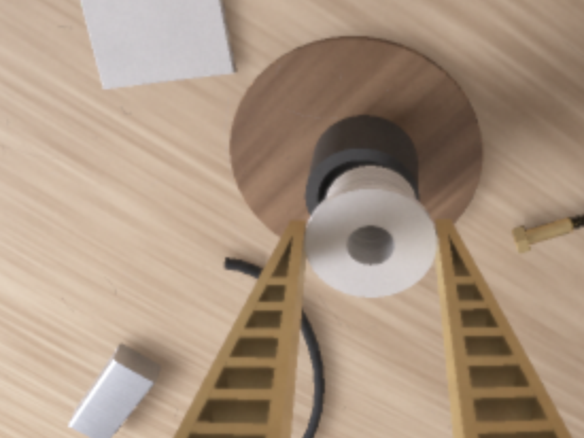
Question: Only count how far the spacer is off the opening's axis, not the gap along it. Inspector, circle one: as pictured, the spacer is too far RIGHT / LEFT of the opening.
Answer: Right

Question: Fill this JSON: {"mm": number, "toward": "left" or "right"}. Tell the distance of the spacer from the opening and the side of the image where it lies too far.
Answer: {"mm": 2.5, "toward": "right"}

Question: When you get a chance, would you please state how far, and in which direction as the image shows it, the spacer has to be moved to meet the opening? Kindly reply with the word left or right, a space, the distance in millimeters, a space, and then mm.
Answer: left 2.5 mm

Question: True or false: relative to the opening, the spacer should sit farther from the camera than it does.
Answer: True

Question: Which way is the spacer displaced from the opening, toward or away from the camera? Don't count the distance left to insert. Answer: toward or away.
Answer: toward

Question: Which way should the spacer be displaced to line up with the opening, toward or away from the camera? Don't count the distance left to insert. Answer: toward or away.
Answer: away
